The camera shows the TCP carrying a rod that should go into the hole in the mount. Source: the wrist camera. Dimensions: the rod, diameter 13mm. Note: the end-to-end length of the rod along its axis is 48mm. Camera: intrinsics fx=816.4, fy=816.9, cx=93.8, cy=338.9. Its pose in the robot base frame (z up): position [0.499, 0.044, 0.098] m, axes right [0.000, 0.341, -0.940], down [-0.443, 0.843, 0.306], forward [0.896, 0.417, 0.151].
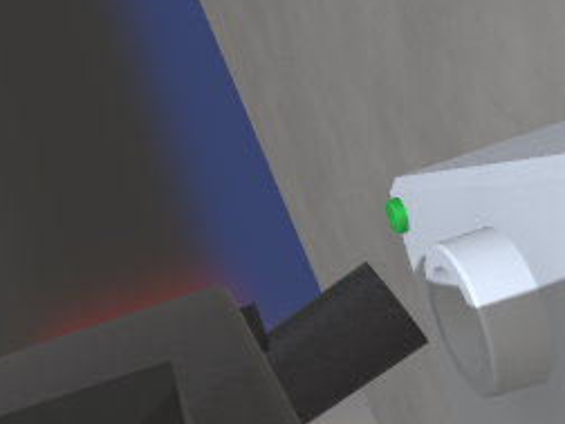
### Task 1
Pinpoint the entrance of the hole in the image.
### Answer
(456,321)
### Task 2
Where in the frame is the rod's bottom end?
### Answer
(397,301)
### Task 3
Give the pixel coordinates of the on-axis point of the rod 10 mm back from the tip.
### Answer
(331,346)
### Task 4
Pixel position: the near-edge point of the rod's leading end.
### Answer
(399,302)
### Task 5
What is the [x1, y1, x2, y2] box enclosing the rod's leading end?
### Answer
[365, 261, 429, 341]
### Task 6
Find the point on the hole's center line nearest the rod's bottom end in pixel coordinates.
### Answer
(425,331)
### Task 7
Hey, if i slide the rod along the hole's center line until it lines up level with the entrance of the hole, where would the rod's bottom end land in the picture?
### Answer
(424,292)
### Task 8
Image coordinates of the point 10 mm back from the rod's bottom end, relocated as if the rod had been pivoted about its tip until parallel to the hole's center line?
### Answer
(320,325)
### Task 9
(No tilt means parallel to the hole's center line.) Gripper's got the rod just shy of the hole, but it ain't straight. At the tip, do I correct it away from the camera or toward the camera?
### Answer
Away
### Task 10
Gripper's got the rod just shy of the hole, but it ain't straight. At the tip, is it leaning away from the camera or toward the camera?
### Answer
Toward
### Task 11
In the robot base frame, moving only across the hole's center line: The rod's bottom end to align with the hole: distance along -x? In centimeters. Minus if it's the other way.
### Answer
1.05
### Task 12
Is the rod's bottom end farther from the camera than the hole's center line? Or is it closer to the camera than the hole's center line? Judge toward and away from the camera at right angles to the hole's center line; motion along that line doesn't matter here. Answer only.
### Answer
Farther
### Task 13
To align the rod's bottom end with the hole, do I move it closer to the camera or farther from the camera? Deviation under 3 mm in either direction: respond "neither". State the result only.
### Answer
Closer
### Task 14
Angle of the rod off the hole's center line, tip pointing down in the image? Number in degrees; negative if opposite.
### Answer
-18
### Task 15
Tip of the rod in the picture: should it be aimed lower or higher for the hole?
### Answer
lower
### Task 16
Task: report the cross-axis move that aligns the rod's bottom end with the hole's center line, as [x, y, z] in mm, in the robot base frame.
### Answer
[-10.5, -0.9, 0.0]
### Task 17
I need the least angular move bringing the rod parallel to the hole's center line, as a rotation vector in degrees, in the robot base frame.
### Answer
[21, 1, 0]
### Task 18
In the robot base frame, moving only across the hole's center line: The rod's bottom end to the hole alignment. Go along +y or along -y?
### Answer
-y
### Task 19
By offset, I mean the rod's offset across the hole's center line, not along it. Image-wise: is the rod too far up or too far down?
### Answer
Too far up
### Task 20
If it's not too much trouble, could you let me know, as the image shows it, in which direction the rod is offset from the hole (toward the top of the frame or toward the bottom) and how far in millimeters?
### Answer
Toward the top of the frame, 4.5 mm
